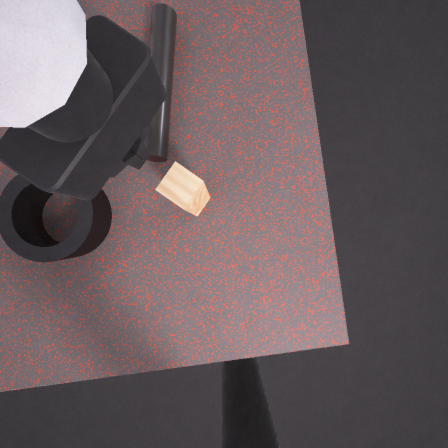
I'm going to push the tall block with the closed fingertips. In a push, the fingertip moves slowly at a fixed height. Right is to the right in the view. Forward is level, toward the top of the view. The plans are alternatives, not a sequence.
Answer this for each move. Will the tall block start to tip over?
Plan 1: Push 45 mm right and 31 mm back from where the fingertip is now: Yes.
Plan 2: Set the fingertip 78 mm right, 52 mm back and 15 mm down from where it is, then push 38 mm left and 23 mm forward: Yes.
